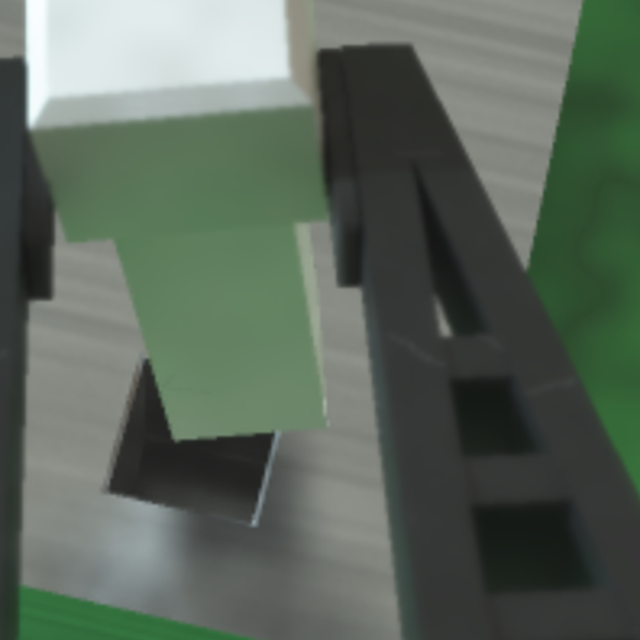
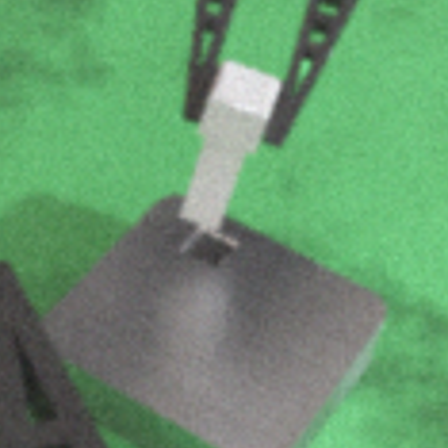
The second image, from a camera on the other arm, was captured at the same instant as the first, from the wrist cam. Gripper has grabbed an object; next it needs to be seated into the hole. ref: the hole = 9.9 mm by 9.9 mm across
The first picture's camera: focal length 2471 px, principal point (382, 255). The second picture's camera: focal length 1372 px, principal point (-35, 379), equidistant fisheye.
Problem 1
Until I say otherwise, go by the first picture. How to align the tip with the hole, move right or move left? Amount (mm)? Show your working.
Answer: Tip at (247, 364), hole at (197, 437)
Gap along the axis ≈ 12.0 mm
Pushed straight in, it lands at (241, 435)
Its miss has a component of 43.9 px right
Scale that way ≈ 14.89 px/mm
Offset = 43.9 / 14.89 = 2.9 mm
Final answer: Left, 2.9 mm
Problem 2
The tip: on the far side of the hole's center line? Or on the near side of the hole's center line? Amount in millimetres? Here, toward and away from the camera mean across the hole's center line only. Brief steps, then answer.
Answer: The first picture: tip at (247, 364), hole at (197, 437)
The second picture: tip at (203, 209), hole at (209, 247)
Let g be the gap along the axis, d the offset away from the first picture's camera, and s the offset to the right in the first picture
s ≈ 2.9 mm
In the first picture it looks 4.6 mm out along the axis: 0.37 g + 0.93 d - 0.02 s = 4.6
In the second picture it looks 8.7 mm out along the axis: 0.7 g - 0.69 d + 0.15 s = 8.7
Solving: g = 12.0 mm, d = 0.2 mm
Final answer: Far side, 0.2 mm
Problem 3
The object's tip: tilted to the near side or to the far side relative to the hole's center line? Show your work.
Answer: Tip at (247, 364)
30 mm back along its center line: (192, 119)
If it were straight, that would be at (263, 135)
The difference has a component of 14.3 px to the far side
At about 16.76 px/mm, that's 14.3 / 16.76 = 0.9 mm
Its back end leans asin(0.9 / 30) = 2° that way, so its tip points to the near side
Final answer: Near side
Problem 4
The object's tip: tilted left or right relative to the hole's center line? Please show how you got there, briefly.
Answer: Tip at (247, 364)
30 mm back along its center line: (192, 119)
If it were straight, that would be at (263, 135)
The difference has a component of 71.4 px left
At about 19.19 px/mm, that's 71.4 / 19.19 = 3.7 mm
Its back end leans asin(3.7 / 30) = 7° that way, so its tip points right
Final answer: Right
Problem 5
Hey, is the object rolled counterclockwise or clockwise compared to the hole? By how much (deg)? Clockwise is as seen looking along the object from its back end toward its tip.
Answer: Counterclockwise, 16°
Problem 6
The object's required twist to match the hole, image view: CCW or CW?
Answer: CW
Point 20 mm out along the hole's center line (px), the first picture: (201, 313)
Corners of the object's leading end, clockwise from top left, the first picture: (168, 303), (318, 290), (327, 427), (173, 440)
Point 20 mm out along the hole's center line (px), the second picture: (219, 189)
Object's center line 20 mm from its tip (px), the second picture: (223, 154)
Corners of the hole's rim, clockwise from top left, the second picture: (202, 227), (236, 244), (216, 267), (182, 249)
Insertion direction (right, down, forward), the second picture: [0.01, 0.62, 0.78]
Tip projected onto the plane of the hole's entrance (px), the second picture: (198, 244)
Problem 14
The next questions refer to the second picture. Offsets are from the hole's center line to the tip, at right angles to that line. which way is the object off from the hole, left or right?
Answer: left
